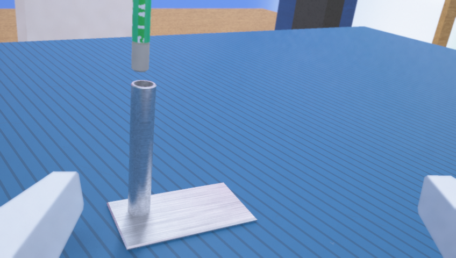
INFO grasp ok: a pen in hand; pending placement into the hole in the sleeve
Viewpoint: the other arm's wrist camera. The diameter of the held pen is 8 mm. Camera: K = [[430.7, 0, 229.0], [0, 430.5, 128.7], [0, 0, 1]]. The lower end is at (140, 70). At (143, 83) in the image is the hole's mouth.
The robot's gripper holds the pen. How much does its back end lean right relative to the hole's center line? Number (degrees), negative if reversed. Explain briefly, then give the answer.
Lower end at (140, 70)
20 mm back along its center line: (141, 27)
If it were straight, that would be at (141, 27)
The difference has a component of 0.2 px left
At about 2.28 px/mm, that's 0.2 / 2.28 = 0.1 mm
Its back end leans asin(0.1 / 20) = 0° that way
Answer: 0

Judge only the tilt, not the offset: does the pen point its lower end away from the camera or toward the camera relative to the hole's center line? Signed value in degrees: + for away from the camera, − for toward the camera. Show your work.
If it were straight, the pen would be seen about 73° from end-on
It's seen about 71° from end-on
Its back end leans 73 - 71 = 2° toward the camera, so its lower end points away from the camera
Answer: 2
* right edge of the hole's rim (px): (153, 84)
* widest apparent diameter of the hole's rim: 20 px
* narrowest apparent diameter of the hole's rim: 6 px
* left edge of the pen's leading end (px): (133, 69)
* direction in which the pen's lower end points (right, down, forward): [-0.12, 0.90, 0.43]
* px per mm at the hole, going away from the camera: 0.7
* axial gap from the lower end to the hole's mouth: 7.6 mm
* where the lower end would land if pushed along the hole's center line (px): (139, 85)
